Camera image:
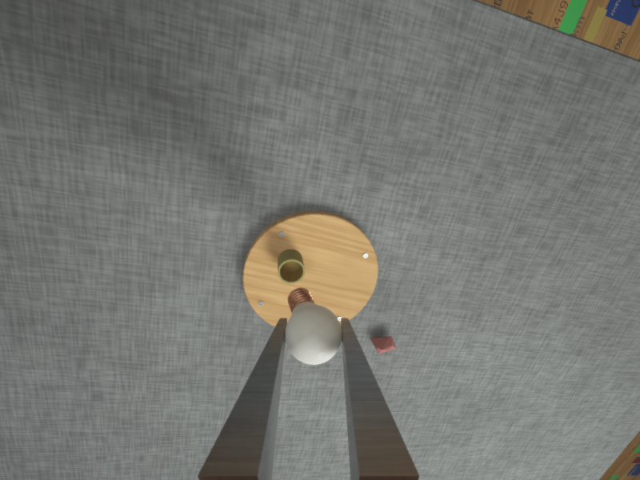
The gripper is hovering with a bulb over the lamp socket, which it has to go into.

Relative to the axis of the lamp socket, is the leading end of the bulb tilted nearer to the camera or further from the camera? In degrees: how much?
nearer, 4.6°
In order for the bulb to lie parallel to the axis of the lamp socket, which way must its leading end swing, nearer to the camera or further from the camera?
further
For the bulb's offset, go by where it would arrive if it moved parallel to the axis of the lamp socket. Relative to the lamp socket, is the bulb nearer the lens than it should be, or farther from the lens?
Farther
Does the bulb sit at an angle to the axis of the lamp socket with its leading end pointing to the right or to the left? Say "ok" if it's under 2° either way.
left
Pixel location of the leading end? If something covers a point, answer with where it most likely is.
(298, 297)
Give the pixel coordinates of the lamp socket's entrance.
(291, 271)
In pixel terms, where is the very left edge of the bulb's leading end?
(287, 299)
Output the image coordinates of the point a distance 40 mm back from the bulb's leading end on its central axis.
(319, 347)
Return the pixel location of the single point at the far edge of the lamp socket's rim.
(292, 281)
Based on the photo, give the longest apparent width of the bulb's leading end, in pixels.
23 px
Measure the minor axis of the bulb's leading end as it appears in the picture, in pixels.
18 px
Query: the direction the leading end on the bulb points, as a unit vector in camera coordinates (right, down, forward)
[-0.30, -0.42, 0.86]
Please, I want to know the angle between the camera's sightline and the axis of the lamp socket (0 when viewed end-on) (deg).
28.2°
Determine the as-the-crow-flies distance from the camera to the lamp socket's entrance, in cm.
19.4 cm
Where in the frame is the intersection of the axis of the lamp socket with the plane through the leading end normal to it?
(294, 293)
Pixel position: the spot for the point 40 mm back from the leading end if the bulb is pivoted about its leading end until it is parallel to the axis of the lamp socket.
(305, 345)
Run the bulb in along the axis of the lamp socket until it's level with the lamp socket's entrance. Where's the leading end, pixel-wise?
(295, 275)
